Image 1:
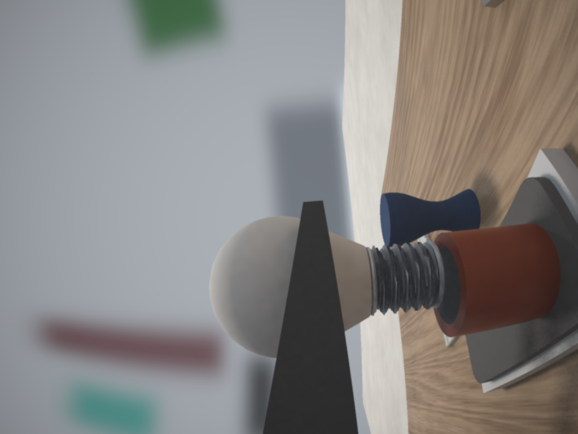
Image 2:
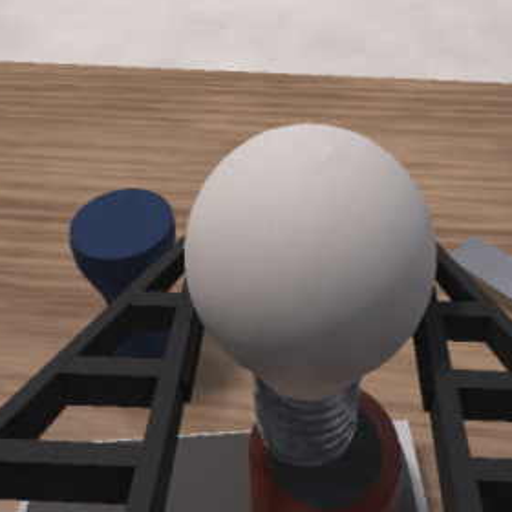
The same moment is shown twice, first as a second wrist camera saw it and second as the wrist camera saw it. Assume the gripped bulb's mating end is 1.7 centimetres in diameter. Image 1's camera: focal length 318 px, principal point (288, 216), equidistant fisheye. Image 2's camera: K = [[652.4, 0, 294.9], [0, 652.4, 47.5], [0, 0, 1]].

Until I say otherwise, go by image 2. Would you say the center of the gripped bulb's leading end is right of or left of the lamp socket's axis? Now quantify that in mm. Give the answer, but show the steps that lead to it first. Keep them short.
Leading end at (306, 417), lamp socket at (324, 447)
Gap along the axis ≈ 1.0 mm
Pushed straight in, it lands at (306, 421)
Its miss has a component of 19.7 px left
Scale that way ≈ 6.18 px/mm
Offset = 19.7 / 6.18 = 3.2 mm
Answer: 3.2 mm left

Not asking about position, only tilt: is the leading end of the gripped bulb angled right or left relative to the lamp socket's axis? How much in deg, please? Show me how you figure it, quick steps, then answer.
Leading end at (306, 417)
50 mm back along its center line: (311, 176)
If it were straight, that would be at (311, 176)
The difference has a component of 0.0 px left
At about 7.78 px/mm, that's 0.0 / 7.78 = 0.0 mm
Its tail end leans asin(0.0 / 50) = 0° that way
Answer: 0°

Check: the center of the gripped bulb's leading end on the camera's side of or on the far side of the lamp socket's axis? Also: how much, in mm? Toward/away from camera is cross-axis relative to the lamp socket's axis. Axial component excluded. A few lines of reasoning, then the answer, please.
Image 2: leading end at (306, 417), lamp socket at (324, 447)
Image 1: leading end at (434, 274), lamp socket at (445, 285)
Let g be the gap along the axis, d the offset away from image 2's camera, and s the offset to the right in image 2
s ≈ -3.2 mm
In image 2 it looks 4.0 mm out along the axis: 0.51 g + 0.86 d + 0.02 s = 4.0
In image 1 it looks 2.5 mm out along the axis: 0.94 g + 0.11 d - 0.33 s = 2.5
Solving: g = 1.1 mm, d = 4.1 mm
Answer: 4.1 mm to the far side
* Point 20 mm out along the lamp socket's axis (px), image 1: (360, 294)
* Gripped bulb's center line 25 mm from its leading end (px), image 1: (333, 284)
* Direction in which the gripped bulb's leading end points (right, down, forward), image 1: [0.99, -0.08, -0.12]
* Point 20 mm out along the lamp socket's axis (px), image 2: (328, 365)
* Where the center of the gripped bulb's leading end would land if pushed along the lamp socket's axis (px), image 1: (438, 273)
